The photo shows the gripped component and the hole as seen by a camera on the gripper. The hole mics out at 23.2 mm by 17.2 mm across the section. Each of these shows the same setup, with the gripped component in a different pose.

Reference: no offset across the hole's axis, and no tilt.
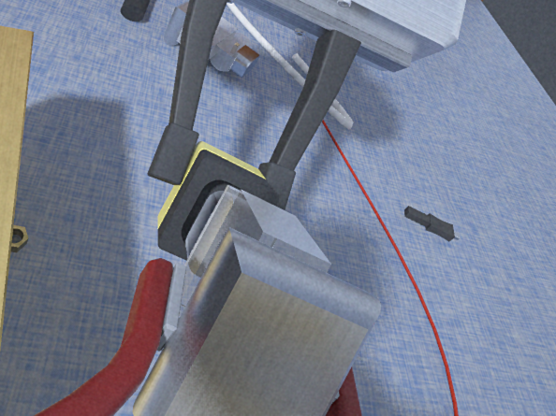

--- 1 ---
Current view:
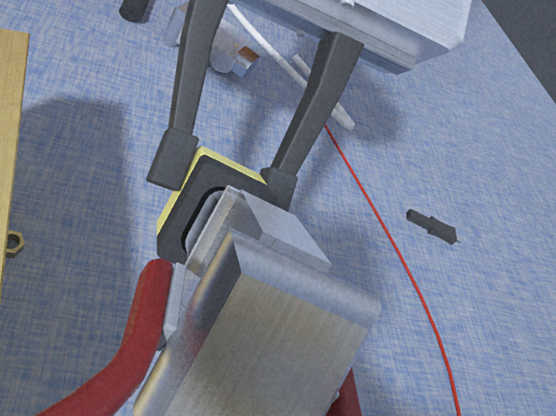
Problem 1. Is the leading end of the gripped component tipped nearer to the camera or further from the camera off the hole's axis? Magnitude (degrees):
0°
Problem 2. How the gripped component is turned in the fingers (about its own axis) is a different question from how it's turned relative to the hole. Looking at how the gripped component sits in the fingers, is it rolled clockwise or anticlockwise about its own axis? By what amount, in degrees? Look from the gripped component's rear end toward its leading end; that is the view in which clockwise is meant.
0°
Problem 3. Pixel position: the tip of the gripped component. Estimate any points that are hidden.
(219, 226)

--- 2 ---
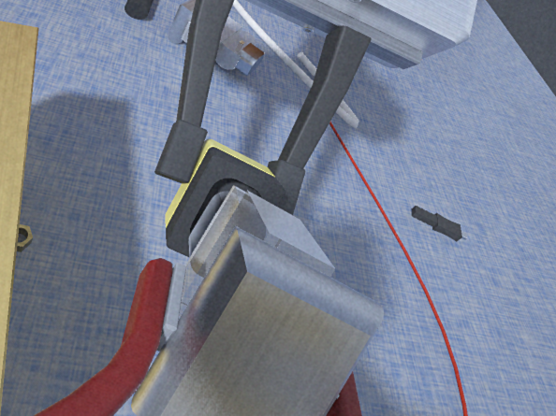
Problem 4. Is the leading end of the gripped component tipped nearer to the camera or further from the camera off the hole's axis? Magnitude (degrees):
0°
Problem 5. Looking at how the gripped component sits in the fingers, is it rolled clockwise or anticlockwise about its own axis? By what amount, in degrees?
3° clockwise
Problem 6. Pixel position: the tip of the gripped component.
(222, 227)

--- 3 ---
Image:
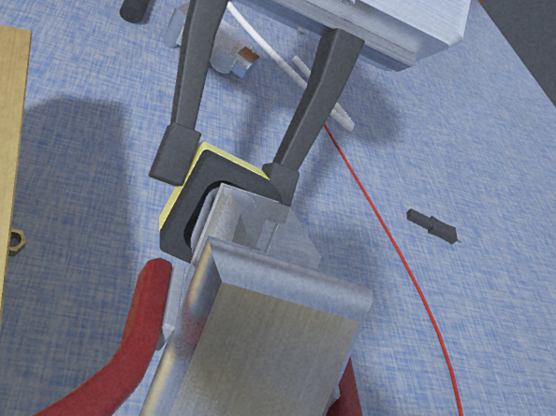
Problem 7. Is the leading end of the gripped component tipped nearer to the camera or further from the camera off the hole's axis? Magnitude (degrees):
1° nearer
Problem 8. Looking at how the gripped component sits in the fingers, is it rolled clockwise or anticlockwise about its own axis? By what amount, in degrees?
8° anticlockwise
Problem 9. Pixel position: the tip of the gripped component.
(223, 222)

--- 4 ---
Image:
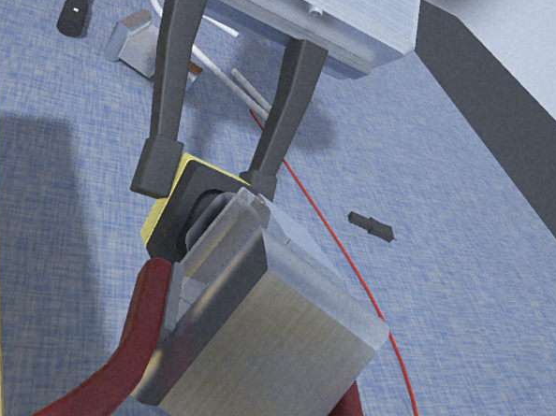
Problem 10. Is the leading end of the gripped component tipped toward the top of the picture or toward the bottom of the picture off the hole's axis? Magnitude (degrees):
2° up
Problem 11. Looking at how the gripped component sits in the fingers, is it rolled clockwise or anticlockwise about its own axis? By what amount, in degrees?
11° clockwise
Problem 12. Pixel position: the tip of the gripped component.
(221, 227)

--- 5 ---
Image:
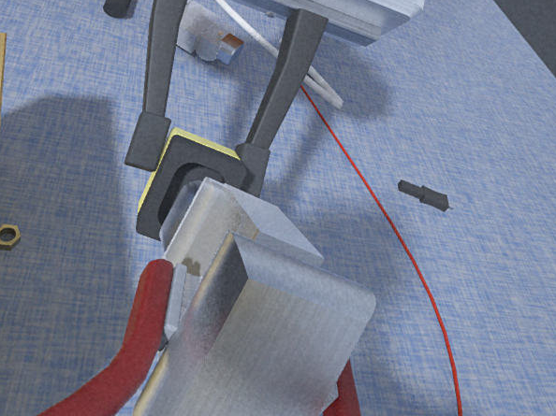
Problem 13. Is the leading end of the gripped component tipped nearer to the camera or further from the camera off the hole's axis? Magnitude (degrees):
5° nearer
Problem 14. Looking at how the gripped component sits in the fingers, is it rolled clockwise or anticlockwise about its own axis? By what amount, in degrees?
0°
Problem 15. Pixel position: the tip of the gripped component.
(193, 216)

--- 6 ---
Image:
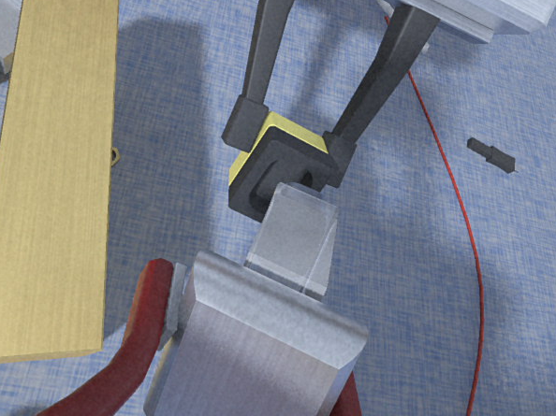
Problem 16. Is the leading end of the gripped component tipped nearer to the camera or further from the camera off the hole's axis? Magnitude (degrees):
11° further
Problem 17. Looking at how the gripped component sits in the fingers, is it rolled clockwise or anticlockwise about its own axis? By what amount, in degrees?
12° anticlockwise
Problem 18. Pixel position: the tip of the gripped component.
(296, 216)

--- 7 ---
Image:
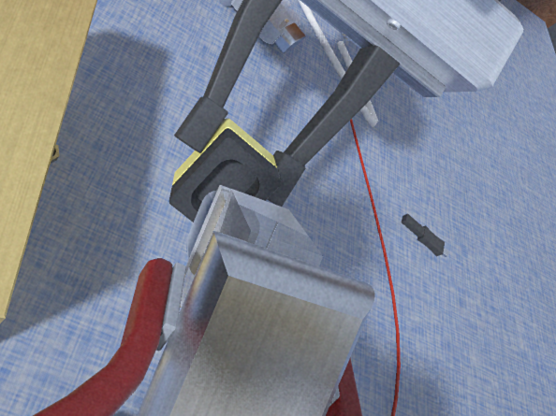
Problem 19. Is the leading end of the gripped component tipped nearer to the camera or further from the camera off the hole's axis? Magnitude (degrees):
7° further
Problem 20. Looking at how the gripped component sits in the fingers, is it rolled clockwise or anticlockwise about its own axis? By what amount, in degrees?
6° anticlockwise
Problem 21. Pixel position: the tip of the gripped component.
(218, 226)
